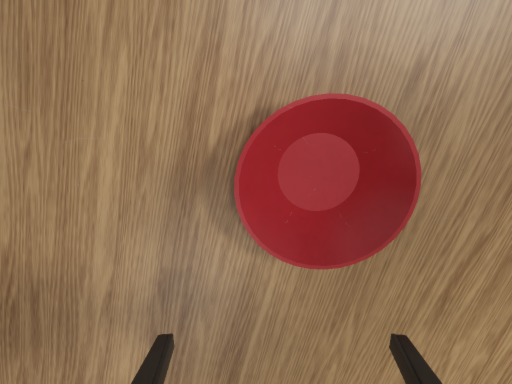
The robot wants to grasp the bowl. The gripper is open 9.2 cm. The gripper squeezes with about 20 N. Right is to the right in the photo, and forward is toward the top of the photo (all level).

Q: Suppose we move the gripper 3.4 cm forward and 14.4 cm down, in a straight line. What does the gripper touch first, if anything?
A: Nothing

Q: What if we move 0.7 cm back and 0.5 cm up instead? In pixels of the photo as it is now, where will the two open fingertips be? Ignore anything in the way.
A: (172, 362) and (391, 363)

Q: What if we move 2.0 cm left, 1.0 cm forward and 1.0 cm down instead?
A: (131, 304) and (338, 304)

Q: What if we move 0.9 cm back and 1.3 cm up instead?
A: (168, 379) and (397, 380)

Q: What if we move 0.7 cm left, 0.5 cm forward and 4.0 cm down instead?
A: (177, 276) and (351, 276)

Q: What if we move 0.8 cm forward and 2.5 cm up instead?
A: (157, 374) and (417, 374)
